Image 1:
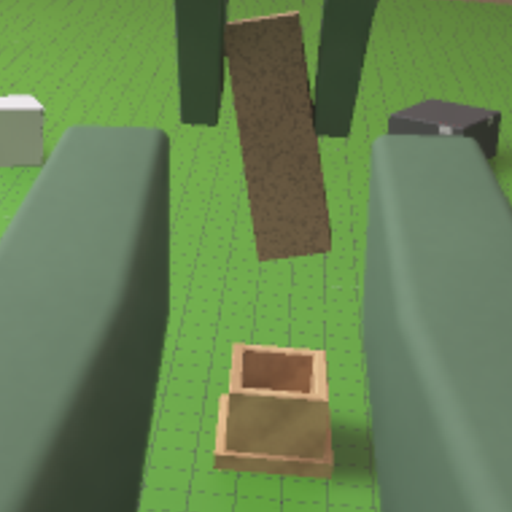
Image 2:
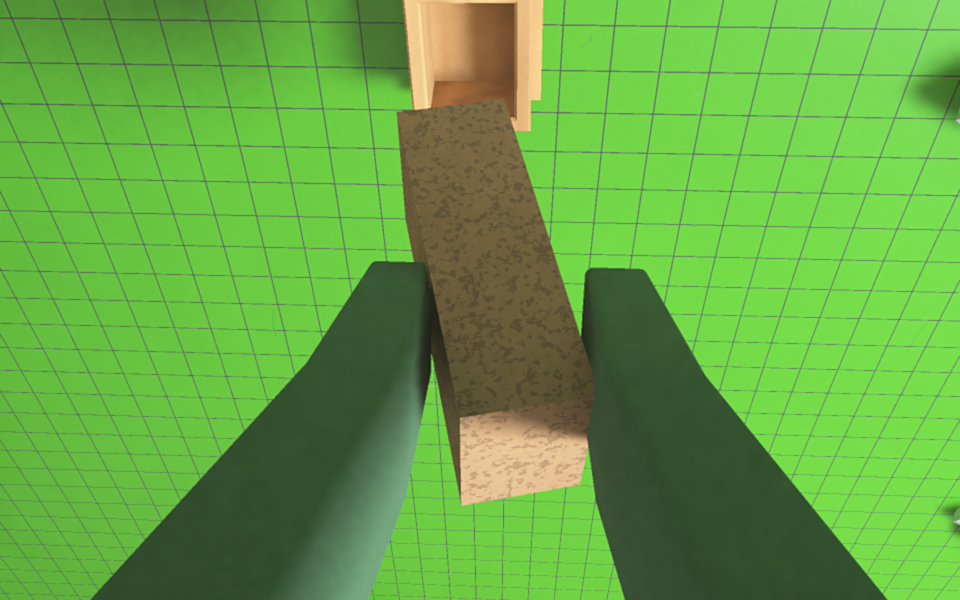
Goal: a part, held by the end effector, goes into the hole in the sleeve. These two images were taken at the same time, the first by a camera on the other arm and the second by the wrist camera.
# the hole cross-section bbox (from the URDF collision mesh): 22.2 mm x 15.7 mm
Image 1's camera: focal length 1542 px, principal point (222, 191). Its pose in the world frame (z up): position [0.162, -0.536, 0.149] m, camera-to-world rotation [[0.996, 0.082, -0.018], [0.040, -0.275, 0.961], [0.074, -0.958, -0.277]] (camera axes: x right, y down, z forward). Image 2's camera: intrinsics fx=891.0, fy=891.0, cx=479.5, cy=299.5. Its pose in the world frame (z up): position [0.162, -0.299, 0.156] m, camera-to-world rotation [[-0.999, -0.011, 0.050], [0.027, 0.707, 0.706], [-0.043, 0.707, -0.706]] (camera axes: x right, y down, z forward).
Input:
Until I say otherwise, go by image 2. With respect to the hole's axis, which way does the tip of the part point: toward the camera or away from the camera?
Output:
Toward
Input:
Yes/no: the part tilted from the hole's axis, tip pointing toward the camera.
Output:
Yes
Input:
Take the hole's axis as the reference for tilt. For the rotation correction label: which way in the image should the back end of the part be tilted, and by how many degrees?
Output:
Left, 14°
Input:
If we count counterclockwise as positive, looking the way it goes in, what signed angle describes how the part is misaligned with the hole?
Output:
-2°
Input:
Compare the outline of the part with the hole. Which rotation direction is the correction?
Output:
Counterclockwise
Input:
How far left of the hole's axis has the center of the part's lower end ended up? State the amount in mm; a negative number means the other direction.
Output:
1
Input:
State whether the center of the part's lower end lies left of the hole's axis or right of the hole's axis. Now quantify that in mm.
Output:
Left, 1 mm
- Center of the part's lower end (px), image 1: (296, 247)
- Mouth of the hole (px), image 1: (279, 369)
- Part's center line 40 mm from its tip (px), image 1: (268, 64)
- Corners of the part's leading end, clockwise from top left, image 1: (263, 243), (331, 233), (331, 251), (258, 262)
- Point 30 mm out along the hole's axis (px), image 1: (291, 241)
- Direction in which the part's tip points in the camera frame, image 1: [0.15, 0.98, 0.13]
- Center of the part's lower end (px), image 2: (451, 162)
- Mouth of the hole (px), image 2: (469, 64)
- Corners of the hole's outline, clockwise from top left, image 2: (419, 4), (514, 4), (514, 119), (428, 118)
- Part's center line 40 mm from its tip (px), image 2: (507, 383)
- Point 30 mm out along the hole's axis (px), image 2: (459, 168)
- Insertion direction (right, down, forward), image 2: [0.04, -0.71, 0.71]
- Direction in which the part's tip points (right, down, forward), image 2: [-0.19, -0.78, 0.60]
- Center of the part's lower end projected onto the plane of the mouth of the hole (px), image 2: (462, 63)
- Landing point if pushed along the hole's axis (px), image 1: (284, 370)
